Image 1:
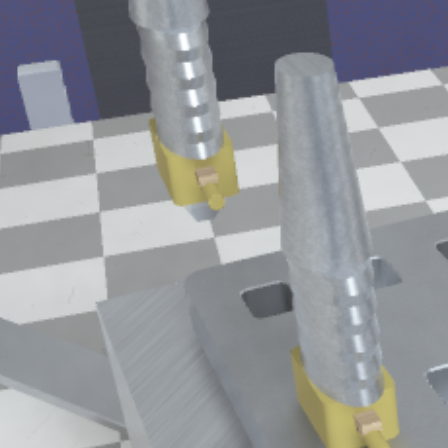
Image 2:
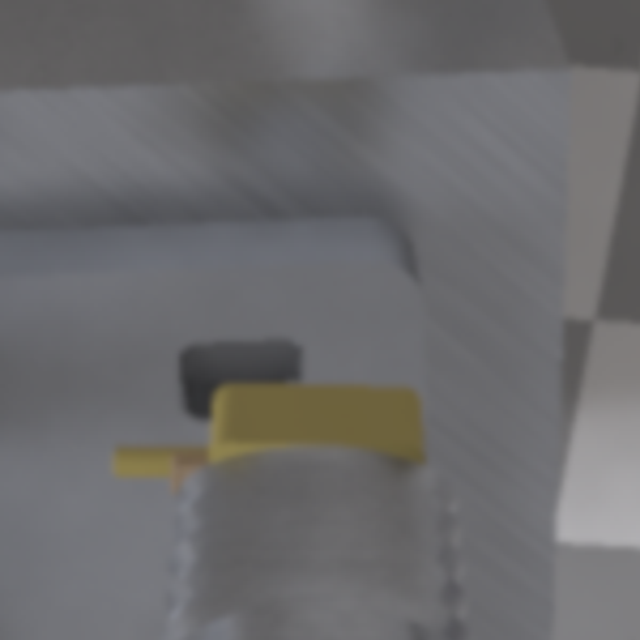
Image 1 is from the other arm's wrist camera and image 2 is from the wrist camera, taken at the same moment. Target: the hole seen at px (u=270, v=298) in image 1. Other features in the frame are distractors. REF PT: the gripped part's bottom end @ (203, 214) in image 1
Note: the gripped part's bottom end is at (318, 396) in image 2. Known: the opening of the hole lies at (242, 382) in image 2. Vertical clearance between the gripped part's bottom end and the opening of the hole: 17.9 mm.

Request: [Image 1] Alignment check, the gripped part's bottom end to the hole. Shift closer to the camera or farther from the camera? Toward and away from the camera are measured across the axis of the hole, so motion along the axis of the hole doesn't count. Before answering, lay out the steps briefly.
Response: Image 1: tip at (203, 214), hole at (270, 298)
Image 2: tip at (318, 396), hole at (242, 382)
Let g be the gap along the axis, d the offset away from image 1's camera, and s the offset to the right in image 1
s ≈ -10.6 mm
In image 1 it looks 18.6 mm out along the axis: 0.88 g + 0.47 d + 0.01 s = 18.6
In image 2 it looks 7.8 mm across the axis (right is positive): 0.99 d - 0.15 s = 7.8
Solving: g = 17.9 mm, d = 6.3 mm
Final answer: closer

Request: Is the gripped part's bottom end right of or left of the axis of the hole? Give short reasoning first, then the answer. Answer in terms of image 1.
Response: Tip at (203, 214), hole at (270, 298)
Gap along the axis ≈ 17.9 mm
Pushed straight in, it lands at (217, 292)
Its miss has a component of 51.2 px left
Scale that way ≈ 4.85 px/mm
Offset = 51.2 / 4.85 = 10.6 mm
Final answer: left

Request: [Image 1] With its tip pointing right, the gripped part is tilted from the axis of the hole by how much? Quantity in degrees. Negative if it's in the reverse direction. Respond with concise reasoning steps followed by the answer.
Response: Tip at (203, 214)
30 mm back along its center line: (179, 70)
If it were straight, that would be at (176, 68)
The difference has a component of 2.2 px right
At about 5.41 px/mm, that's 2.2 / 5.41 = 0.4 mm
Its back end leans asin(0.4 / 30) = 1° that way, so its tip points left
Final answer: -1

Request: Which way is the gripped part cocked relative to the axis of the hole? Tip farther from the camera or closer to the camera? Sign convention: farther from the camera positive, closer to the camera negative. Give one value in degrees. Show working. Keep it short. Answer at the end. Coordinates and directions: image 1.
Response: If it were straight, the gripped part would be seen about 66° from end-on
It's seen about 64° from end-on
Its back end leans 66 - 64 = 2° closer to the camera, so its tip points farther from the camera
Final answer: 2
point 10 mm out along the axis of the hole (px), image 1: (264, 255)
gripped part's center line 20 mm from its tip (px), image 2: (316, 513)
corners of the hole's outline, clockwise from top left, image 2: (181, 346), (300, 341), (303, 417), (186, 422)
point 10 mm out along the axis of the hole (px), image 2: (243, 431)
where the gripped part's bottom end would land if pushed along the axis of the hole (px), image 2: (312, 308)
